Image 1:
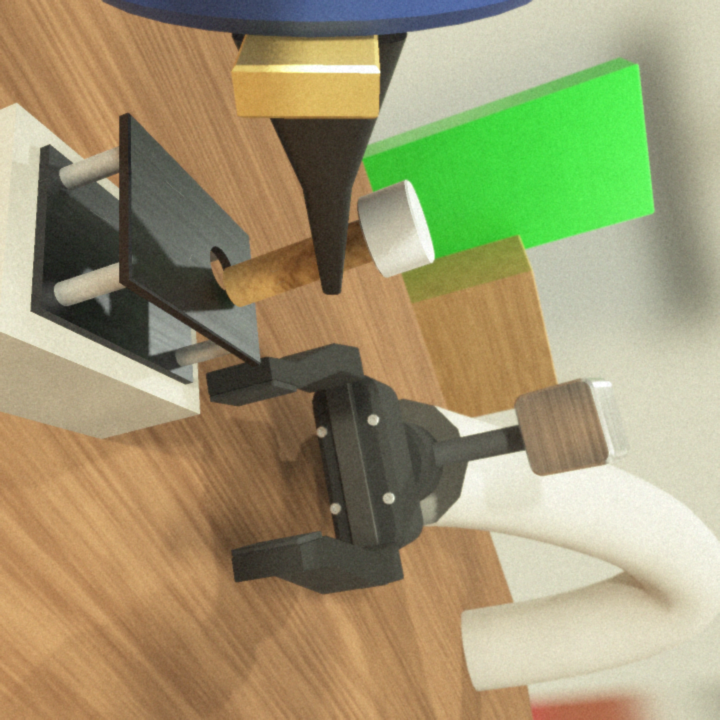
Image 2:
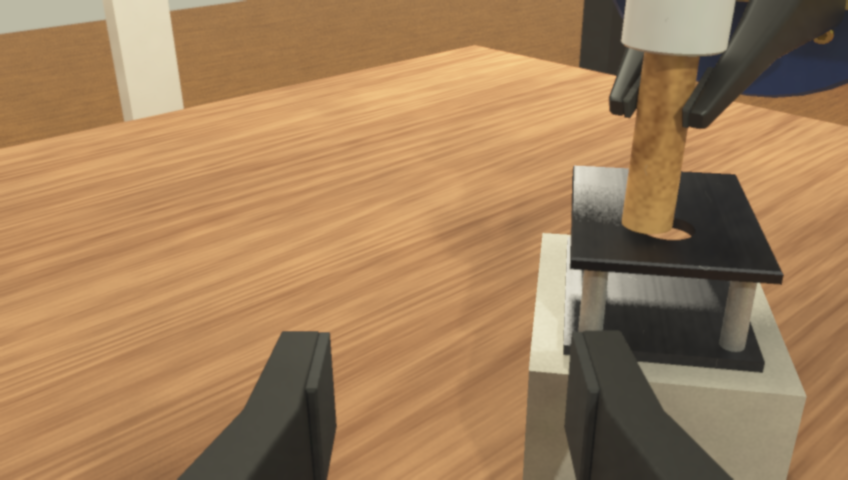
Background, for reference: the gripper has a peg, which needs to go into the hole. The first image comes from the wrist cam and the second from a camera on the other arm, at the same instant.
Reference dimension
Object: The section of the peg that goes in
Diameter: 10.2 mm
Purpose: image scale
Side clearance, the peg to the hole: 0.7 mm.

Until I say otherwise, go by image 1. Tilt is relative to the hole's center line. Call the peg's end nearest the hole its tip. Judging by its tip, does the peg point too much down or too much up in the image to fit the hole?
down

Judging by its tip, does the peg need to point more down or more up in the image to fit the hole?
up

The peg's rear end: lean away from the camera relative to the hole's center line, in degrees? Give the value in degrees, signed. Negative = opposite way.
-0.9

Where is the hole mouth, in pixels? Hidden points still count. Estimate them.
(222, 269)

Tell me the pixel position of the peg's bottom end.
(234, 287)

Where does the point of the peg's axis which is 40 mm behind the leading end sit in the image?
(385, 233)

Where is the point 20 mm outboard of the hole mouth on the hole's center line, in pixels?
(296, 245)

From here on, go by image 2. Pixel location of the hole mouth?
(666, 227)

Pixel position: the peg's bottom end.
(646, 224)

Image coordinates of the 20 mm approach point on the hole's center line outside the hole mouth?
(679, 137)

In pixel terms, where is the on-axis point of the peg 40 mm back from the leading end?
(675, 29)

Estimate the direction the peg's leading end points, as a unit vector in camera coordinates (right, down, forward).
[-0.02, 0.91, 0.41]

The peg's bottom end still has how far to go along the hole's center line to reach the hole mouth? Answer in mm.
2 mm

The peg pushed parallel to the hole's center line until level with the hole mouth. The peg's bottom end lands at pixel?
(645, 231)

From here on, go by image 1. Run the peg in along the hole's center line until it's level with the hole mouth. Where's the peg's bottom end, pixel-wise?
(228, 289)
